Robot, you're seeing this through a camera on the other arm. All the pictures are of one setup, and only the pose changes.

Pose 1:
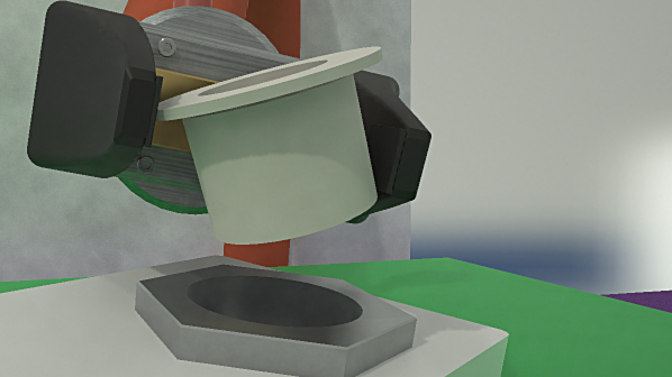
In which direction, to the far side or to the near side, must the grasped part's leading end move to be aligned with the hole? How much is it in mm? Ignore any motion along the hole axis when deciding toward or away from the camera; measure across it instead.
far side, 7 mm
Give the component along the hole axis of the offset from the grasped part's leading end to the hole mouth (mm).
20 mm

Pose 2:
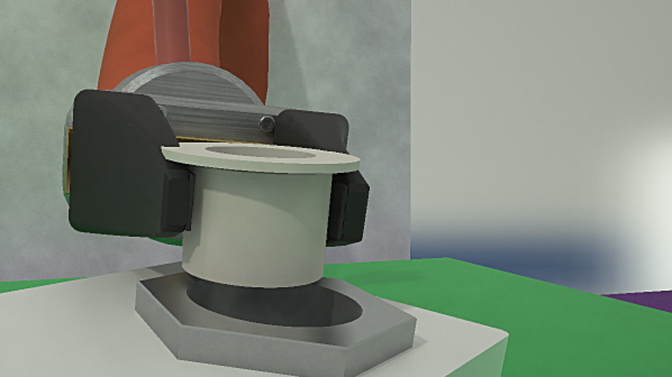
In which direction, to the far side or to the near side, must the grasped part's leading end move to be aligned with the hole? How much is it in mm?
near side, 15 mm
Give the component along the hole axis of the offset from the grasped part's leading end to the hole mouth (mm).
3 mm

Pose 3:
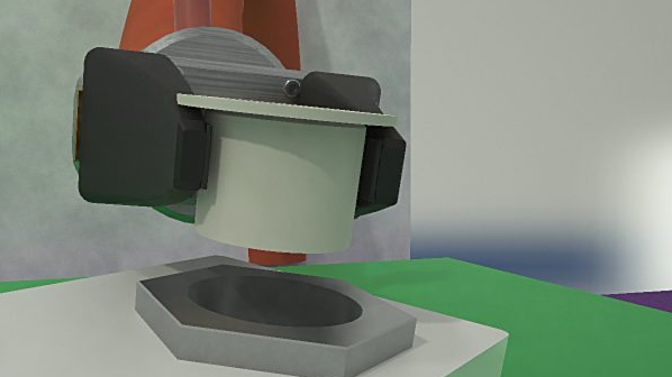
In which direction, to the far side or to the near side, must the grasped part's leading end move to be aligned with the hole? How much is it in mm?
near side, 1 mm
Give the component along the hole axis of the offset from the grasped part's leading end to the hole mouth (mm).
14 mm

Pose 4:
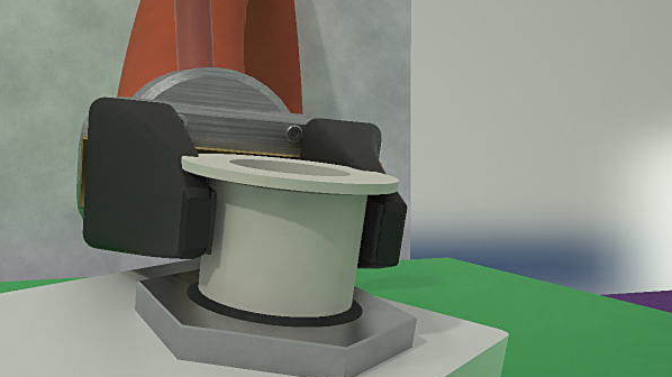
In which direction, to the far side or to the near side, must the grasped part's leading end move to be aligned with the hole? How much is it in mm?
0 mm
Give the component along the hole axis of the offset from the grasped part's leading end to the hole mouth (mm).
1 mm

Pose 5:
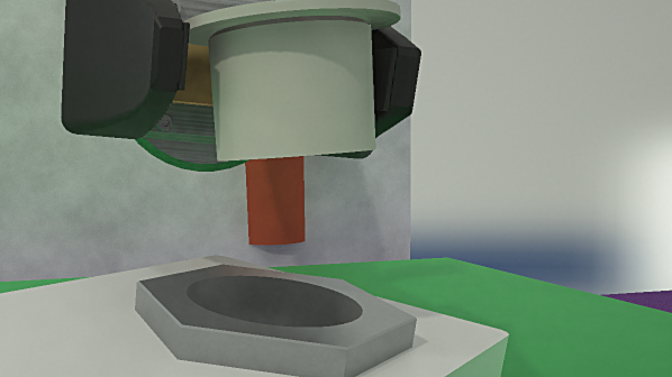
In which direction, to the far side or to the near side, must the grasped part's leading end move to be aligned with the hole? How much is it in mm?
near side, 3 mm
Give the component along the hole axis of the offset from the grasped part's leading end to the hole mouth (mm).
32 mm

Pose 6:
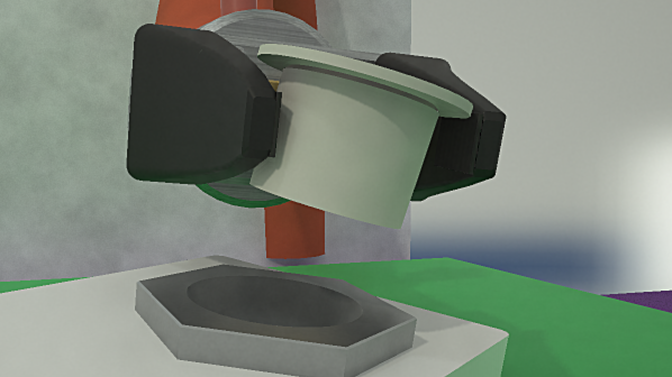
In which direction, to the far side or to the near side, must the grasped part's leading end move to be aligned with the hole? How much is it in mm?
near side, 3 mm
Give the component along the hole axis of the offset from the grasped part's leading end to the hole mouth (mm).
22 mm

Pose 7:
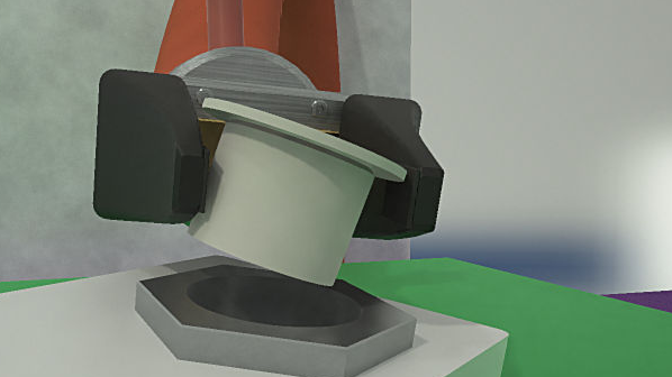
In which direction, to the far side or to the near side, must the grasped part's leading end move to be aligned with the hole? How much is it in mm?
near side, 1 mm
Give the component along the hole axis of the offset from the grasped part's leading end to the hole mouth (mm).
9 mm

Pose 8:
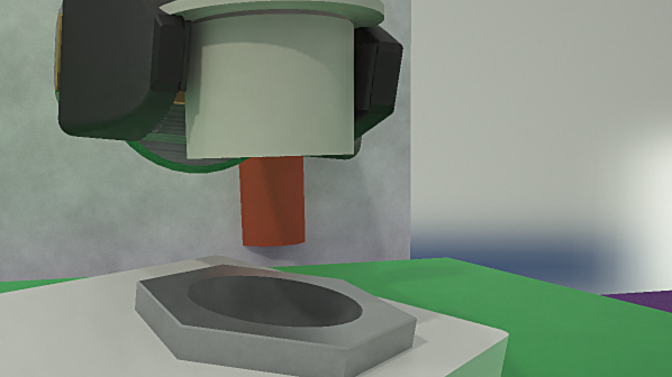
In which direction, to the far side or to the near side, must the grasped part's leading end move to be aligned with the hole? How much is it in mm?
far side, 5 mm
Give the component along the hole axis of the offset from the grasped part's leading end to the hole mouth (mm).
31 mm
